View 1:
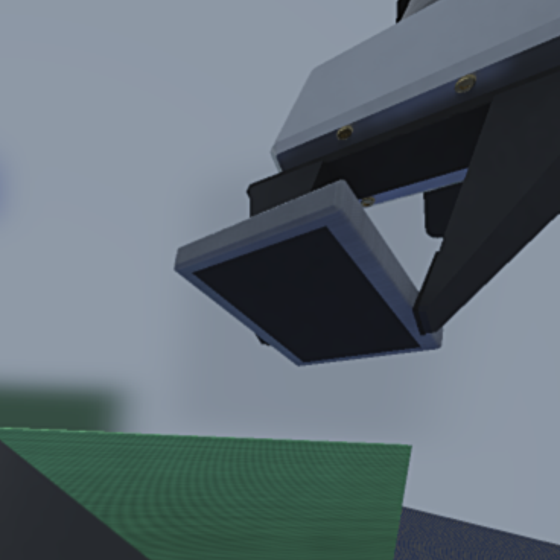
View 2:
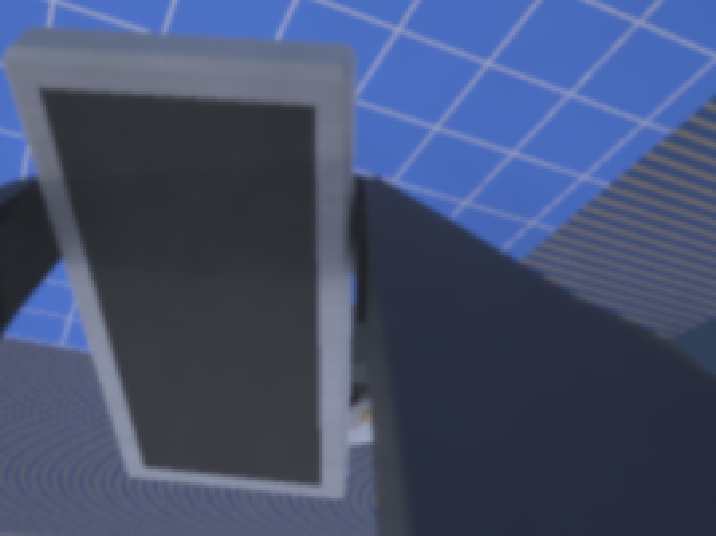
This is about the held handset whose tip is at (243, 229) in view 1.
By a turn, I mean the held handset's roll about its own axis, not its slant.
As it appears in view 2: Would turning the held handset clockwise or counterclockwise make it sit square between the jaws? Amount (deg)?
7° counterclockwise
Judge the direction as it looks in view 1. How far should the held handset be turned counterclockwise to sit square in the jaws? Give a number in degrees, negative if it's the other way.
-7
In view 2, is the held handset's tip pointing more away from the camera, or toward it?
away
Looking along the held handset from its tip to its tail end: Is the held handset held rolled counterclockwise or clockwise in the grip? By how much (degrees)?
7° counterclockwise
